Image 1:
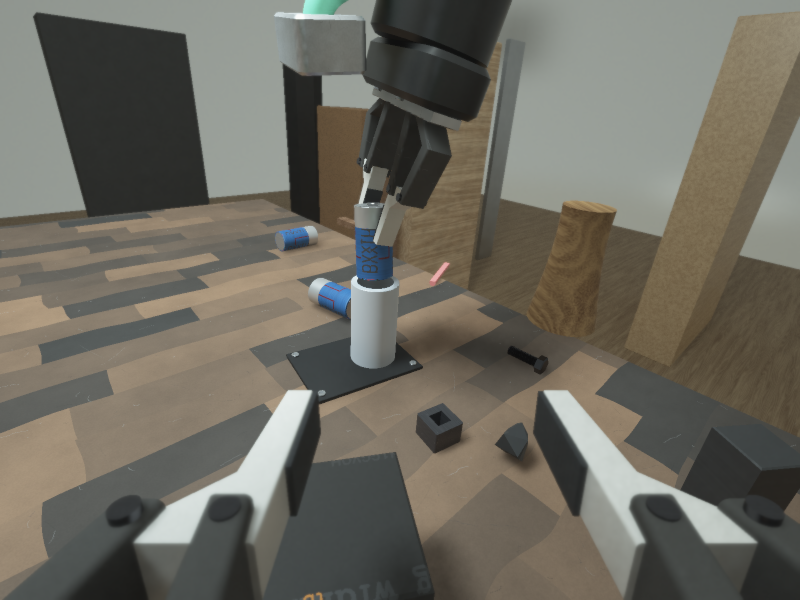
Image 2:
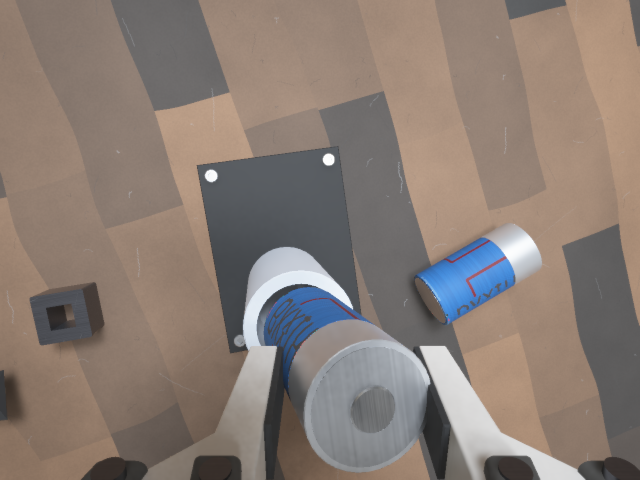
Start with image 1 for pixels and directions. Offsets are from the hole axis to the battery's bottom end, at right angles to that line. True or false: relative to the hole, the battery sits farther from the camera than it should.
True
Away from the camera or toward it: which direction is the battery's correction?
Toward the camera.
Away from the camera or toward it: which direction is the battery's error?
Away from the camera.
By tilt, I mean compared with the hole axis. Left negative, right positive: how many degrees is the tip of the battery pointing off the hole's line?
3°
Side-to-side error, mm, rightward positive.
-0.6 mm
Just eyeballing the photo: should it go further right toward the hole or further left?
It should go further right.
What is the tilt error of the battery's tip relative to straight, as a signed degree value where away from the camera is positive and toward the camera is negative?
-7°
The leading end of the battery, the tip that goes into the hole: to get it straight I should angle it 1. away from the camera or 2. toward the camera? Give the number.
1
